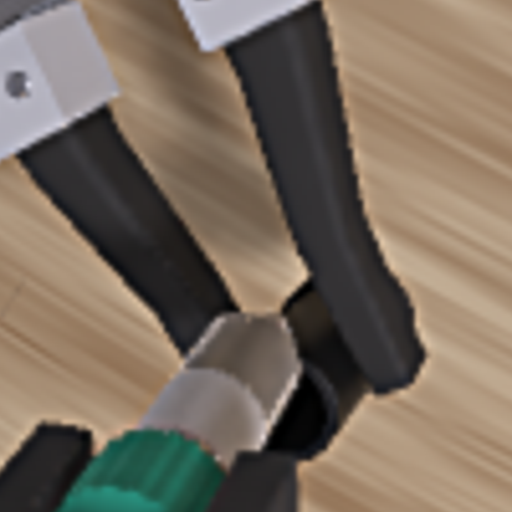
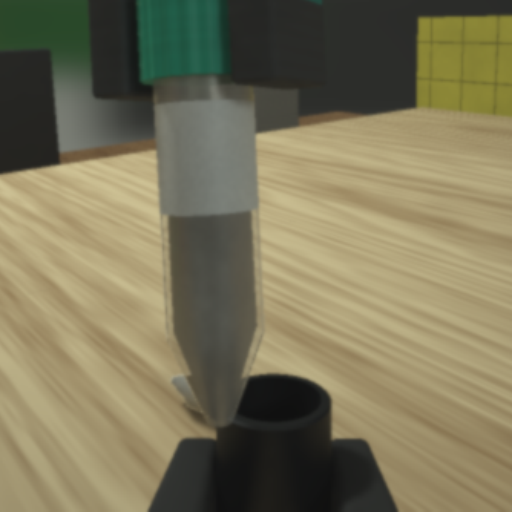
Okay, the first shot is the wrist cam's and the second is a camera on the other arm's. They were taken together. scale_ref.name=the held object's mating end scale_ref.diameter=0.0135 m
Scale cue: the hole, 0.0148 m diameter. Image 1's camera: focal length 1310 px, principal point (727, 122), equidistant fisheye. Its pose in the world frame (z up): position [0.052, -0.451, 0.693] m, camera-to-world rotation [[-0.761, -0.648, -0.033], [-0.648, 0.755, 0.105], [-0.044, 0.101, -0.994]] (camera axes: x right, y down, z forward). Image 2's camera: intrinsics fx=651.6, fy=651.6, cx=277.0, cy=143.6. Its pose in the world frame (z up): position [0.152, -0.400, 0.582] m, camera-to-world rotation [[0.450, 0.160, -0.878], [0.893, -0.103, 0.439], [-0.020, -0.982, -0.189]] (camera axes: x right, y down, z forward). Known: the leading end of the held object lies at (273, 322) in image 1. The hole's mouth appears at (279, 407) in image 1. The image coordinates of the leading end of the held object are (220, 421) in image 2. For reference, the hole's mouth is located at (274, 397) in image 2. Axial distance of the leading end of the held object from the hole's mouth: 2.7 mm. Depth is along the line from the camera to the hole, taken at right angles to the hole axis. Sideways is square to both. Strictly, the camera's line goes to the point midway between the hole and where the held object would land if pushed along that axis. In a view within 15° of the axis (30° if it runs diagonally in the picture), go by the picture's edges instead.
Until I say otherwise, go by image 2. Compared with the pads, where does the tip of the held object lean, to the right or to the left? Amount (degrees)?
0 degrees
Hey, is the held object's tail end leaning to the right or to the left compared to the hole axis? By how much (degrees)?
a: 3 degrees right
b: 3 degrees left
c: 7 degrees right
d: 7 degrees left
b
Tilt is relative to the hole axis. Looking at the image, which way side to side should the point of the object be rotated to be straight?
Left
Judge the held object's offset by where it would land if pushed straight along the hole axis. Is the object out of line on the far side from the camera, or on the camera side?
On the camera side, 12.1 mm.
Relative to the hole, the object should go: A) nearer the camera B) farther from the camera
B
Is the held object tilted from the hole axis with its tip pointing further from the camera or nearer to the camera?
nearer
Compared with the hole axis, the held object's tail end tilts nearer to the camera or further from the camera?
further
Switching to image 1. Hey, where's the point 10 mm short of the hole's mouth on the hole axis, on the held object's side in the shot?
(254, 436)
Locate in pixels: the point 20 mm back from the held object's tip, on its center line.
(232, 386)
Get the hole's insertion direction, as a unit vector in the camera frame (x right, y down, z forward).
[0.03, -0.20, 0.98]
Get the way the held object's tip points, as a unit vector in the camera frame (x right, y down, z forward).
[-0.06, -0.26, 0.96]
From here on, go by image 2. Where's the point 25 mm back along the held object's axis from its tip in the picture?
(211, 239)
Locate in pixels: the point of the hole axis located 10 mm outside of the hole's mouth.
(274, 335)
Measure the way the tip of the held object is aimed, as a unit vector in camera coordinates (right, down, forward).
[0.05, 1.00, 0.00]
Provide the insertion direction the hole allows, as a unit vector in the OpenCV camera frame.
[-0.01, 1.00, 0.09]
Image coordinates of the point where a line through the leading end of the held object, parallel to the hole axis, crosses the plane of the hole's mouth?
(220, 440)
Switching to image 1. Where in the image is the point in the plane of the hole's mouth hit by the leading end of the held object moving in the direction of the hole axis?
(280, 315)
